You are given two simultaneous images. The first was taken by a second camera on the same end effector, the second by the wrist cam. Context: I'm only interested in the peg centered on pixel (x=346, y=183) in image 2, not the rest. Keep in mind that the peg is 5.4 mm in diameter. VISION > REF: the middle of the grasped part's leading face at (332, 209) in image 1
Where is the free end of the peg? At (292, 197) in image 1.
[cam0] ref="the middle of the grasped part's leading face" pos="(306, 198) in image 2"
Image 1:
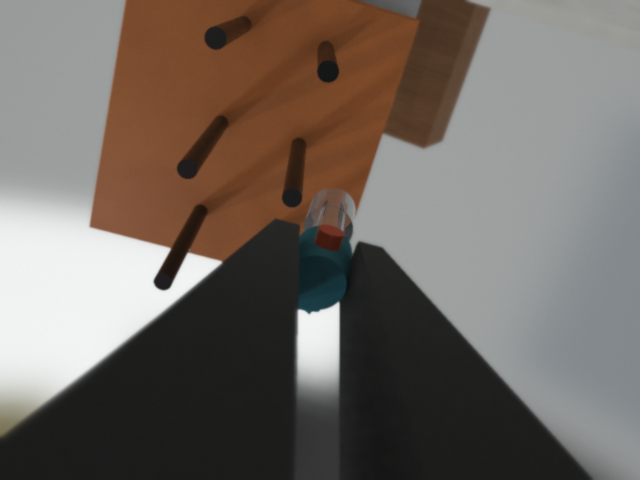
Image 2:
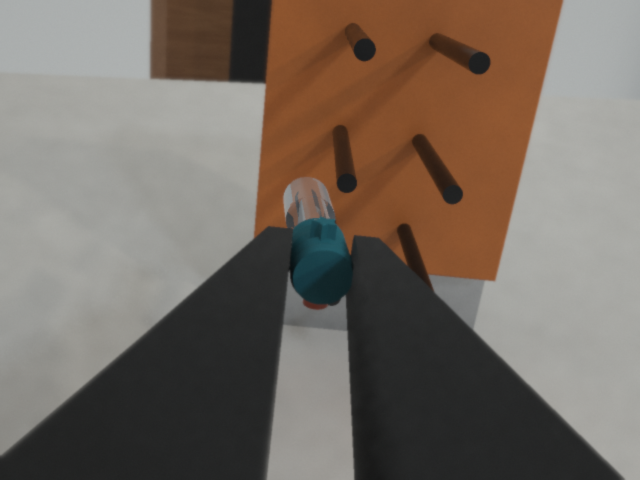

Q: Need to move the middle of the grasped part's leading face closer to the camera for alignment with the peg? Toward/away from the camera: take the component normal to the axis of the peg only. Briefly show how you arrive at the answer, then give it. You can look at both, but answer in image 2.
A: Image 2: leading end at (306, 198), peg at (346, 183)
Image 1: leading end at (332, 209), peg at (292, 197)
Let g be the gap along the axis, d the offset away from image 2's camera, and s the offset to the right in image 2
s ≈ -10.7 mm
In image 2 it looks 2.4 mm out along the axis: 0.3 g + 0.95 d + 0.1 s = 2.4
In image 1 it looks 1.5 mm out along the axis: 0.31 g - 0.95 d = 1.5
Solving: g = 8.1 mm, d = 1.1 mm
So: Yes
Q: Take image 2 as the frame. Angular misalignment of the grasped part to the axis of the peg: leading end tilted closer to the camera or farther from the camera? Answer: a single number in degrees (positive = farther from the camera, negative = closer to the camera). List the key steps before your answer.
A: If it were straight, the grasped part would be seen about 19° from end-on
It's seen about 19° from end-on
Its rear end leans 19 - 19 = 0°
So: 0
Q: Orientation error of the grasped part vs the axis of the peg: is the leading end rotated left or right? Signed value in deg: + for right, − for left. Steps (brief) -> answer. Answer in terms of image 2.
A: Leading end at (306, 198)
30 mm back along its center line: (316, 244)
If it were straight, that would be at (303, 244)
The difference has a component of 12.9 px right
At about 4.76 px/mm, that's 12.9 / 4.76 = 2.7 mm
Its rear end leans asin(2.7 / 30) = 5° that way, so its leading end points left
So: -5
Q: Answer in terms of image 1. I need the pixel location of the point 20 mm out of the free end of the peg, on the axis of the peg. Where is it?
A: (288, 224)
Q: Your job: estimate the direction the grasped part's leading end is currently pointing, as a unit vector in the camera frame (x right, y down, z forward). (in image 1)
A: [0.09, -0.35, 0.93]
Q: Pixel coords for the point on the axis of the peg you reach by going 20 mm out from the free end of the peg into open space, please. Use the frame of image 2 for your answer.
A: (350, 208)
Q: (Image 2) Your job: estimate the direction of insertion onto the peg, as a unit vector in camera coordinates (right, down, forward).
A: [0.00, -0.38, 0.92]
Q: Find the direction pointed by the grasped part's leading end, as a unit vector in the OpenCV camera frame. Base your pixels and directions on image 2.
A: [-0.09, -0.39, 0.92]
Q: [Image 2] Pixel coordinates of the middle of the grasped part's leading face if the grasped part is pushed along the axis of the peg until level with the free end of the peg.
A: (306, 188)
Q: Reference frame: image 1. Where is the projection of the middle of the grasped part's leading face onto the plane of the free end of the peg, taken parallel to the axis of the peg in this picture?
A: (332, 199)
